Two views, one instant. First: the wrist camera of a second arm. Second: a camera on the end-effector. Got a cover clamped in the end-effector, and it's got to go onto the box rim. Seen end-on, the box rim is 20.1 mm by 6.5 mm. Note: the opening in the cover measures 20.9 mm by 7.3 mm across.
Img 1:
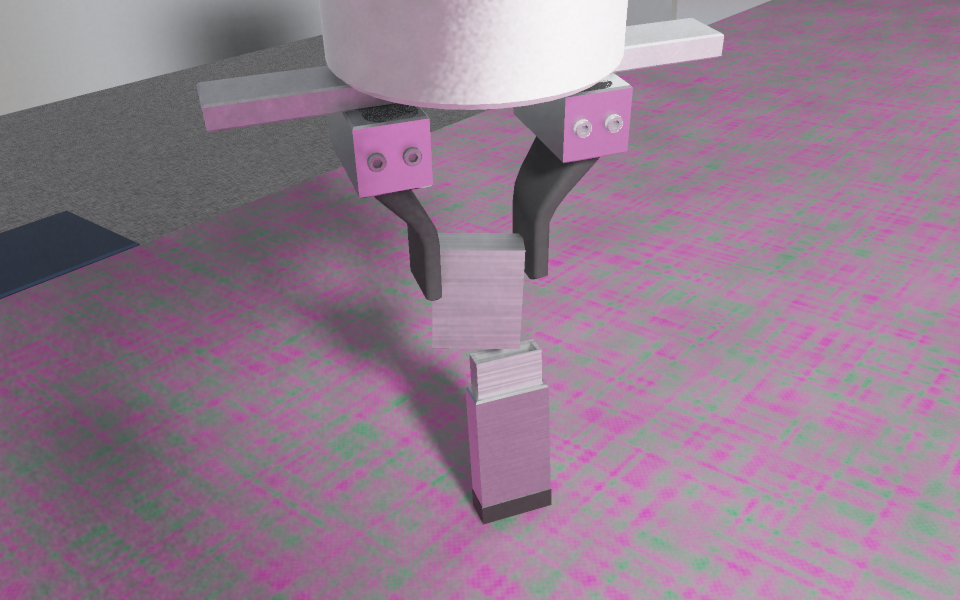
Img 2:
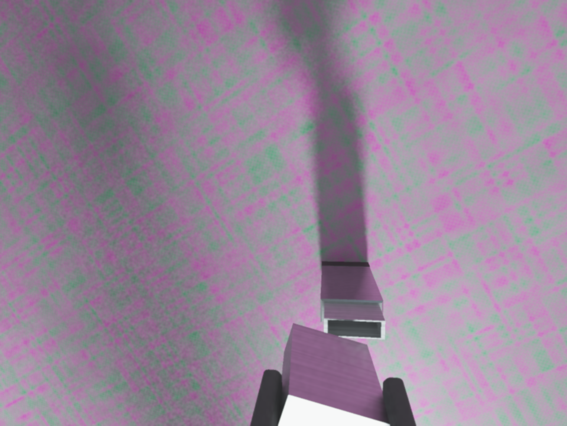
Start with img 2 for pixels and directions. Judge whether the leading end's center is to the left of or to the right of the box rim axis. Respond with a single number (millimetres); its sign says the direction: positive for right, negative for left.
-9.8
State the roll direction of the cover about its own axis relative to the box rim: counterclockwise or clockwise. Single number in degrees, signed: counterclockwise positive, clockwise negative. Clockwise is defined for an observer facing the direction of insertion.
-17
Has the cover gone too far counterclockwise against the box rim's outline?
No
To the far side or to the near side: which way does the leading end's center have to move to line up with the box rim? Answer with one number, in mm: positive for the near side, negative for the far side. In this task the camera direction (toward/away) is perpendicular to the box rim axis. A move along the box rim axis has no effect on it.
1.8
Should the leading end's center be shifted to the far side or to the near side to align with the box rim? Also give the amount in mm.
Near side, 1.8 mm
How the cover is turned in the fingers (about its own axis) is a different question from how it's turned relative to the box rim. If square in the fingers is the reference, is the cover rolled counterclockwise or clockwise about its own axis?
Clockwise
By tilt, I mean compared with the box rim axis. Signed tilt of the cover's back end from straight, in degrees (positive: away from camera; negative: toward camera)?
+2°
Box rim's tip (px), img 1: (505, 351)
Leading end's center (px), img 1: (475, 339)
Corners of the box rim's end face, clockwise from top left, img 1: (469, 353), (532, 338), (541, 349), (476, 364)
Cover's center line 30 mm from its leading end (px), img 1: (478, 243)
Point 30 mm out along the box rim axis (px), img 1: (501, 259)
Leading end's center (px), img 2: (325, 347)
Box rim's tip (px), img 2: (354, 328)
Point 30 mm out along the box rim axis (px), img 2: (364, 391)
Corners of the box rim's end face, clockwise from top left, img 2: (323, 318), (385, 321), (384, 339), (324, 336)
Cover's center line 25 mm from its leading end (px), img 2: (331, 410)
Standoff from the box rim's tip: 7.9 mm
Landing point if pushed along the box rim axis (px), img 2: (325, 334)
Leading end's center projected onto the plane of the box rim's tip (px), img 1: (476, 363)
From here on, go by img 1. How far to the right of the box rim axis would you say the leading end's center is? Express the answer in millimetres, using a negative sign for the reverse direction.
-8.4
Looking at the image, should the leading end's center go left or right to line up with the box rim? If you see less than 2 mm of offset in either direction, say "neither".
Right
